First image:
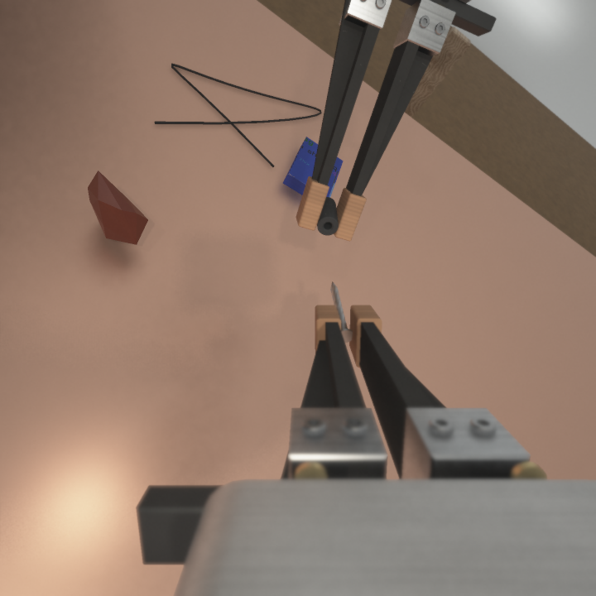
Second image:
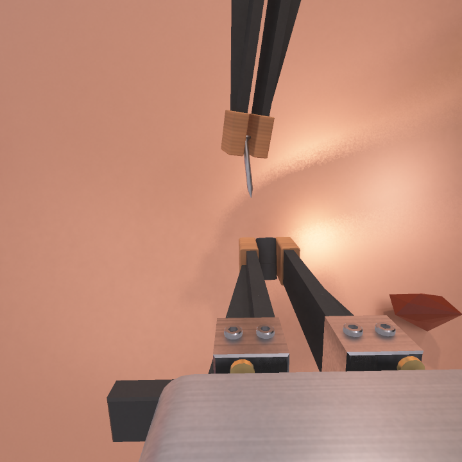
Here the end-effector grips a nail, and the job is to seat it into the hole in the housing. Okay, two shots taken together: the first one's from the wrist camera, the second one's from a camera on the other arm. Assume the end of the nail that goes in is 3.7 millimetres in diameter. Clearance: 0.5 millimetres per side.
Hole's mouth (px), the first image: (327, 226)
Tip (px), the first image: (332, 281)
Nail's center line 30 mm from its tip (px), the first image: (341, 321)
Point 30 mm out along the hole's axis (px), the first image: (330, 258)
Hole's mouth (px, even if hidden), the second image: (265, 238)
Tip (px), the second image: (251, 197)
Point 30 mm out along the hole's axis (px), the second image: (264, 187)
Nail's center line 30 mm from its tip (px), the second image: (246, 152)
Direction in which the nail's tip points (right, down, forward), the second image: [0.10, 0.99, -0.03]
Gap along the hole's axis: 27.4 mm
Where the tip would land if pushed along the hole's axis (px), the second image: (252, 239)
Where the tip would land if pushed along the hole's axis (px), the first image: (329, 252)
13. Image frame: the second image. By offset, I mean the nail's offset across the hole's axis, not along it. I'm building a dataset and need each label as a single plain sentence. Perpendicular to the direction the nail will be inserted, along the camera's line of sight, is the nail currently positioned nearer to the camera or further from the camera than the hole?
It is positioned further from the camera.
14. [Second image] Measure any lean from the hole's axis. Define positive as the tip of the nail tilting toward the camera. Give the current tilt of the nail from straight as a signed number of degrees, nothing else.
-2.4
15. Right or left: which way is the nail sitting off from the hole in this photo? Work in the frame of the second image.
left
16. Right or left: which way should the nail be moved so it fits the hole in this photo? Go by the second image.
right
